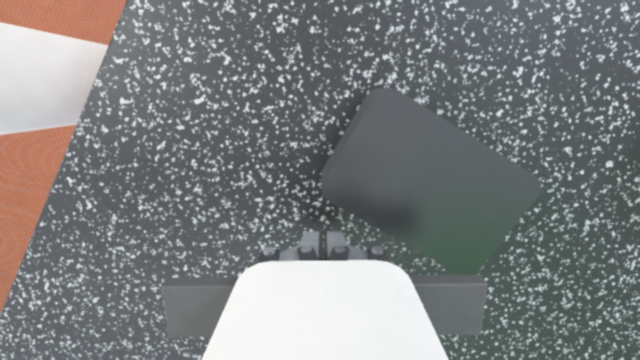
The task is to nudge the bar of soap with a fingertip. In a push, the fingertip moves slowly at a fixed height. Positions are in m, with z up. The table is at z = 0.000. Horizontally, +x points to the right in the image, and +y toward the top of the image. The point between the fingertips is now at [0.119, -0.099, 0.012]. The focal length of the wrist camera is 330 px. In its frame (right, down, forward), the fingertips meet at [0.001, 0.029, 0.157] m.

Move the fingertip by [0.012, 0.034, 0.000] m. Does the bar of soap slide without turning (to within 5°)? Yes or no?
No

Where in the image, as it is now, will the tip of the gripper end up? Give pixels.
[349, 171]

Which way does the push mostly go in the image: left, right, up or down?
up

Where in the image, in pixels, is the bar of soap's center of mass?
[422, 181]

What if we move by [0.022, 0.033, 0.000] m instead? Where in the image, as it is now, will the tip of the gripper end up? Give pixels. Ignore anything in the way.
[372, 173]

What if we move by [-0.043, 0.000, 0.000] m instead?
[233, 240]

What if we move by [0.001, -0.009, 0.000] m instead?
[324, 257]

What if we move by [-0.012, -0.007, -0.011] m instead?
[298, 244]
